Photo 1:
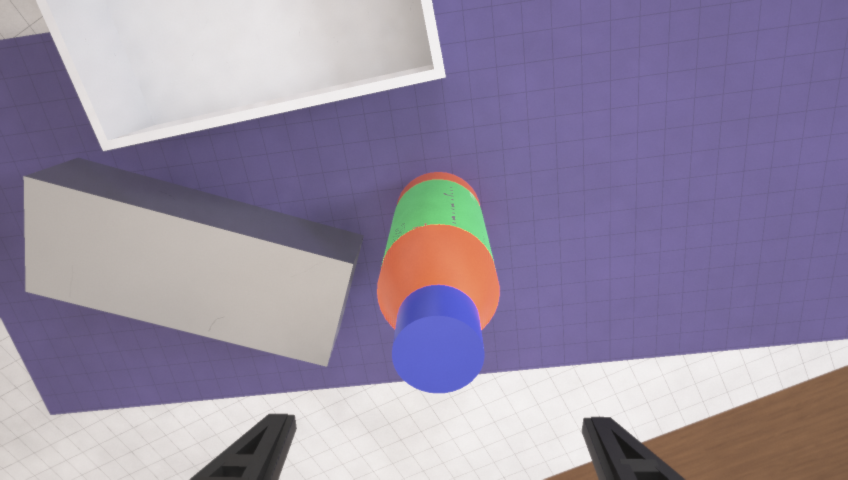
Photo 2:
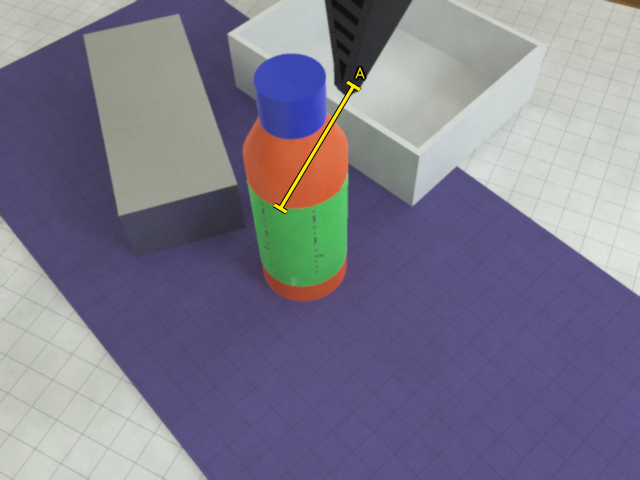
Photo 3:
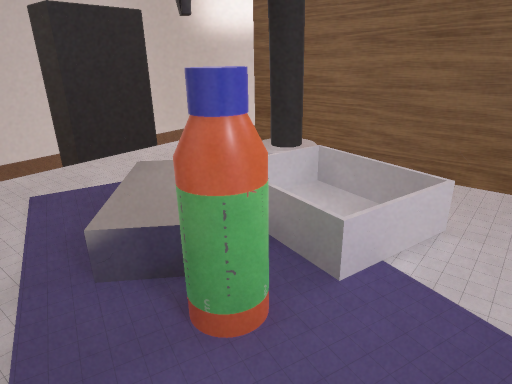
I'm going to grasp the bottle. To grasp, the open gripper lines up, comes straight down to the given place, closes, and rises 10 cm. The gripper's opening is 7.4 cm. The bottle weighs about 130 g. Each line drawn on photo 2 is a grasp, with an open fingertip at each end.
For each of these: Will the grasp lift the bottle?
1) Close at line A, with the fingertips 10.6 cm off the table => No
